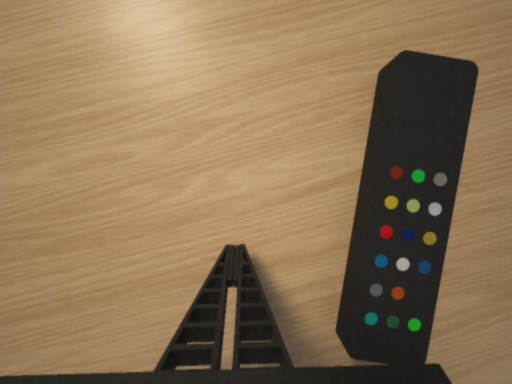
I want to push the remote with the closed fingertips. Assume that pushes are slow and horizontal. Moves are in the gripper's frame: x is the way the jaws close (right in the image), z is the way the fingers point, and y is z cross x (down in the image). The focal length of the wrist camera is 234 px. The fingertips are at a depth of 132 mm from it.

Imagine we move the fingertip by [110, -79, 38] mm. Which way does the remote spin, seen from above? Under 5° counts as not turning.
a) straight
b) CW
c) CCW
b
